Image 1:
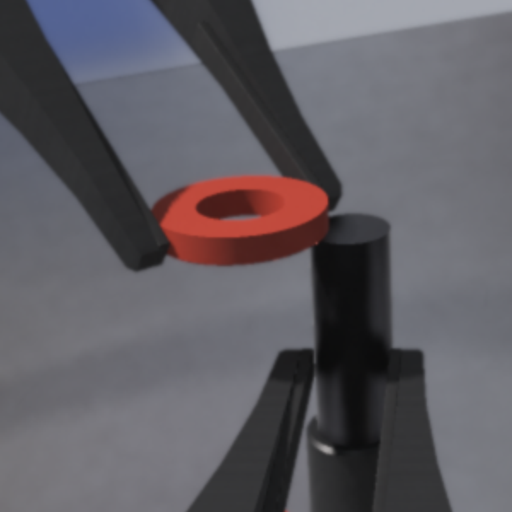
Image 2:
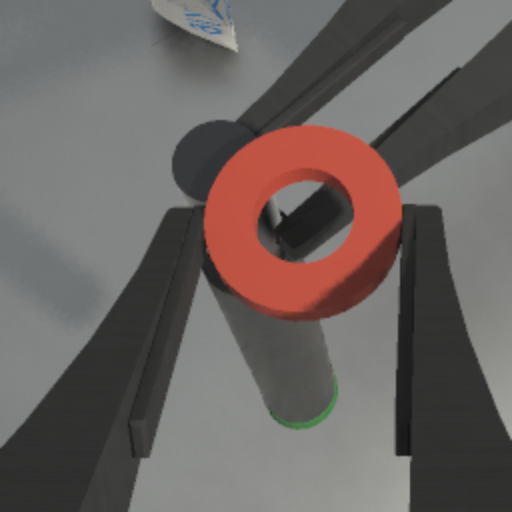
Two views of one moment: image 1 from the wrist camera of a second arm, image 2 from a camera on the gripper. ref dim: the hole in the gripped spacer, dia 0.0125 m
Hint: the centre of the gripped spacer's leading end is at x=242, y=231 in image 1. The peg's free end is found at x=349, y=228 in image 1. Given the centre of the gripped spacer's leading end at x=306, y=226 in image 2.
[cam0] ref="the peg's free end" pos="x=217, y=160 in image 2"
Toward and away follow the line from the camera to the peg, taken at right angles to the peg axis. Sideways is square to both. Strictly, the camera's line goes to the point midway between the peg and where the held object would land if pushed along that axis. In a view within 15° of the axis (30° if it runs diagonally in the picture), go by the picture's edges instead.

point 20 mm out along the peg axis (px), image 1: x=345, y=93
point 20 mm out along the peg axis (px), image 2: x=191, y=91
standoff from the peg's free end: 0 mm
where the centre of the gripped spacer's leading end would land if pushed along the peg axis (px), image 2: x=306, y=227
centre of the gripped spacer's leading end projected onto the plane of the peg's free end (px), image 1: x=242, y=232
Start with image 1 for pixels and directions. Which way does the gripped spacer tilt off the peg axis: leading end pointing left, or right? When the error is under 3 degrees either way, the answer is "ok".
ok
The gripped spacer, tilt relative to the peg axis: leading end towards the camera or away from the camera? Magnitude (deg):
0.0 degrees
